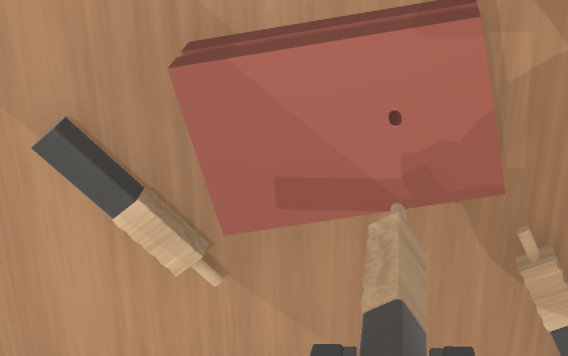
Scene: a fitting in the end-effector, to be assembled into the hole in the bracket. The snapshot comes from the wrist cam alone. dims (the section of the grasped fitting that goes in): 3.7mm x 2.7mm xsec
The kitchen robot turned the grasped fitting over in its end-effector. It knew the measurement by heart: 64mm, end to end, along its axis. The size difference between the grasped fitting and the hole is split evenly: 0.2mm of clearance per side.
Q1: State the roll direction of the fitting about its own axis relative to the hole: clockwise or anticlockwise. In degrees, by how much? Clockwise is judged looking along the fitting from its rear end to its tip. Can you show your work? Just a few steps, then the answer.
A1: Across its tip, its midline runs from x=392, y=212 to x=403, y=207
Matched to the hole, that would run from x=392, y=210 to x=404, y=208
So it's rolled about 19° anticlockwise
Answer: anticlockwise, 19°

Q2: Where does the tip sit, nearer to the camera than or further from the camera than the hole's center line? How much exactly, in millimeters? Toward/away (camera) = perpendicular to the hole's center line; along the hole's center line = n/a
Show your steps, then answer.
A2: Tip at x=398, y=209, hole at x=395, y=118
Gap along the axis ≈ 26.0 mm
Pushed straight in, it lands at x=399, y=151
Its miss has a component of 32.9 px further from the camera
Scale that way ≈ 3.63 px/mm
Offset = 32.9 / 3.63 = 9.1 mm
Answer: further, 9.1 mm

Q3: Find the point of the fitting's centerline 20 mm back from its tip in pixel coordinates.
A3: x=396, y=268

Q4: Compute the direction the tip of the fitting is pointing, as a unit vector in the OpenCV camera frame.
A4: [0.01, -0.41, 0.91]

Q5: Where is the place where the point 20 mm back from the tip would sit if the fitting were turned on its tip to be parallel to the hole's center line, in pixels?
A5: x=397, y=269
